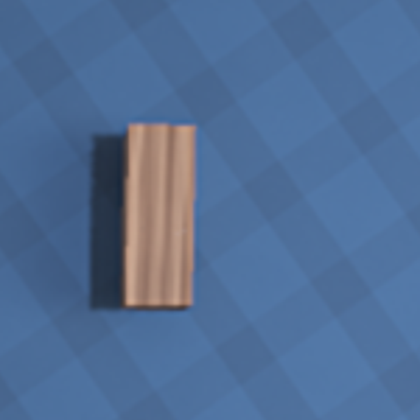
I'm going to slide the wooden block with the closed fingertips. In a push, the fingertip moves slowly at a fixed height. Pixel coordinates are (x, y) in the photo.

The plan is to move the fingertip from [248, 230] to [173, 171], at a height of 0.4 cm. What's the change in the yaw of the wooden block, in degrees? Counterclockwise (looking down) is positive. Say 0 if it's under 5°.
24
